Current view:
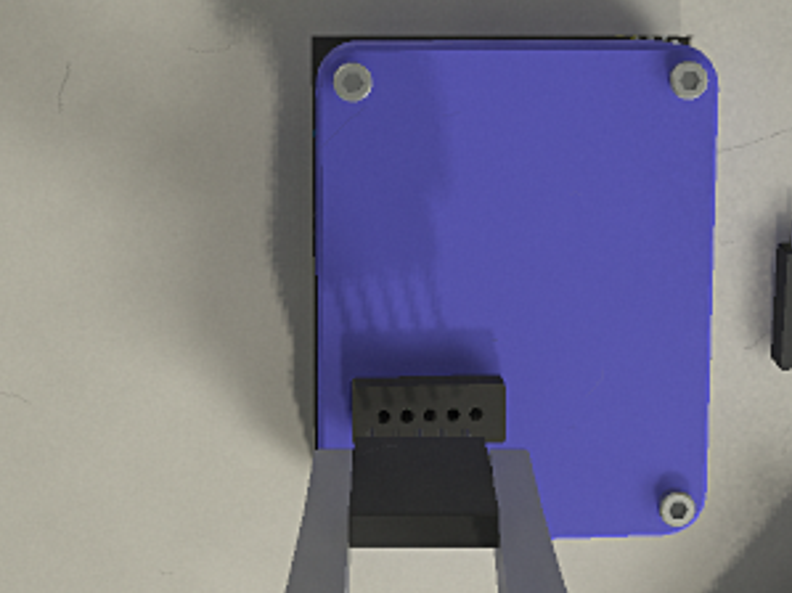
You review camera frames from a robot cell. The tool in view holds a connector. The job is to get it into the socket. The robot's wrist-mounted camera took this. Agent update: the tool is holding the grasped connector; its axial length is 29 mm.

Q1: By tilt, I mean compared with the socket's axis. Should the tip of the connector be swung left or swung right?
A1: It should be swung left.
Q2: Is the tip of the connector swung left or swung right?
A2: It's swung right.
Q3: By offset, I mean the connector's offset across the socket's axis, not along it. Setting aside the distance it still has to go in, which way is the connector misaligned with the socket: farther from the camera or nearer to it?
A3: Farther
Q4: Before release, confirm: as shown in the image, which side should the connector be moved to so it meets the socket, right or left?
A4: Right
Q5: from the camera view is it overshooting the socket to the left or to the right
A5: to the left
